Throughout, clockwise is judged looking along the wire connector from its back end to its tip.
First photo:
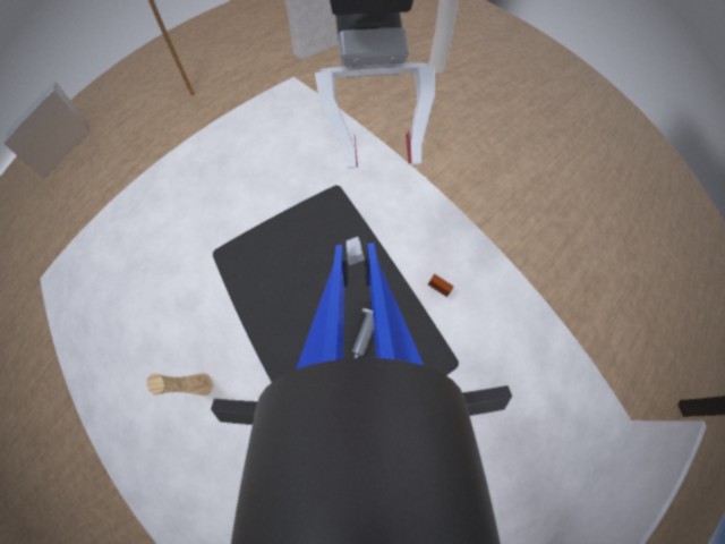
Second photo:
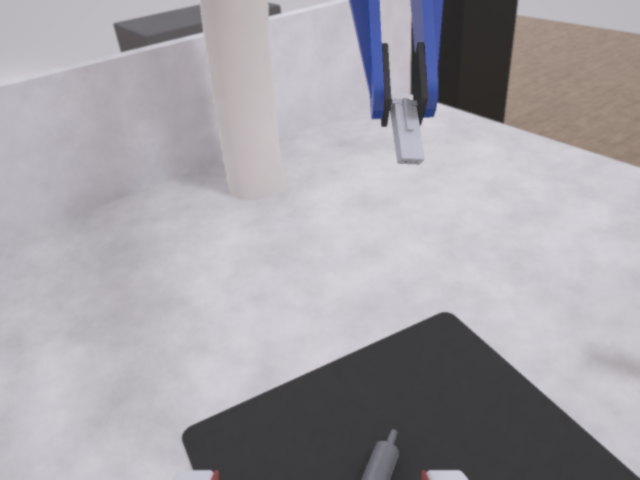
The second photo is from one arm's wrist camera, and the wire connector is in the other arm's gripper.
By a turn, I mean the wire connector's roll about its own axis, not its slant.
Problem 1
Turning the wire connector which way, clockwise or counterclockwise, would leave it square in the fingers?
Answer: Clockwise
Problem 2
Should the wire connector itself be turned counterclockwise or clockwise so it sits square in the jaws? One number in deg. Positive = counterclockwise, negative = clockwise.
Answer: -18
